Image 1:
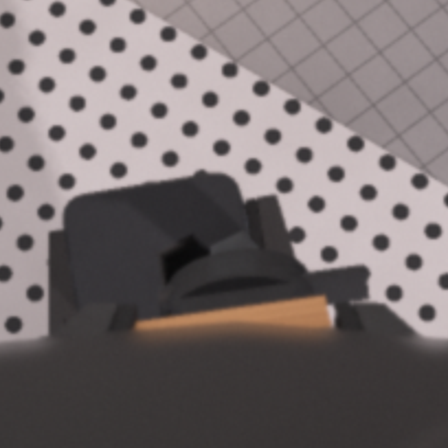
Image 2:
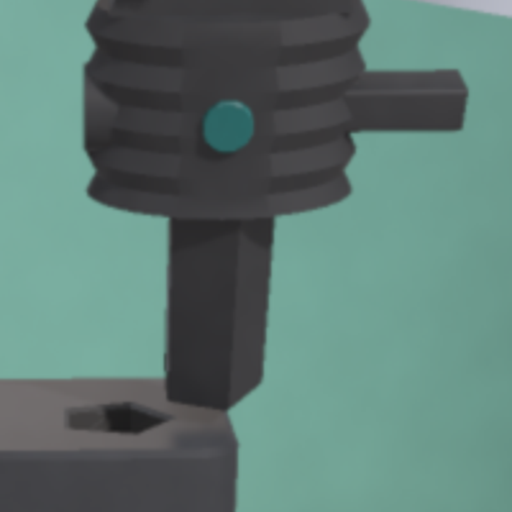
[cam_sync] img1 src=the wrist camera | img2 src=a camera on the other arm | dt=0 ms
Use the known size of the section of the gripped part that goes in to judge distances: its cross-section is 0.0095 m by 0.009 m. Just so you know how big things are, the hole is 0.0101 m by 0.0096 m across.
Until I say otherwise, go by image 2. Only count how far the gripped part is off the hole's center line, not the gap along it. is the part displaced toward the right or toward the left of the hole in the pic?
toward the right
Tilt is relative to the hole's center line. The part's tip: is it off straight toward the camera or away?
Away, by 16°.
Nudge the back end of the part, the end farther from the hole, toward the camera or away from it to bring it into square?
Away from it
